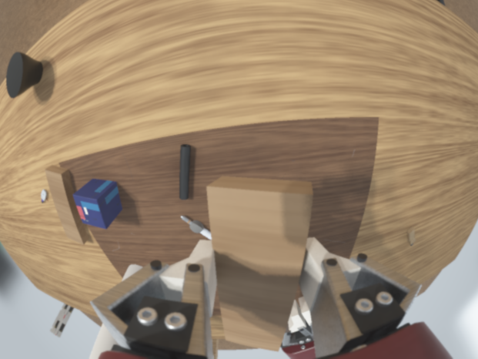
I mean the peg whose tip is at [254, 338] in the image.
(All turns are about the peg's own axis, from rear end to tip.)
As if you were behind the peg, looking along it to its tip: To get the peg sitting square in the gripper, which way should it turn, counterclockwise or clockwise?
Counterclockwise
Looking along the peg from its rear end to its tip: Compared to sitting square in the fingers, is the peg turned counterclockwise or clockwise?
Clockwise
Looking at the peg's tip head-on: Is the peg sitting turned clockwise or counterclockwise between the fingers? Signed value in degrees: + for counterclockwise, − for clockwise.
19
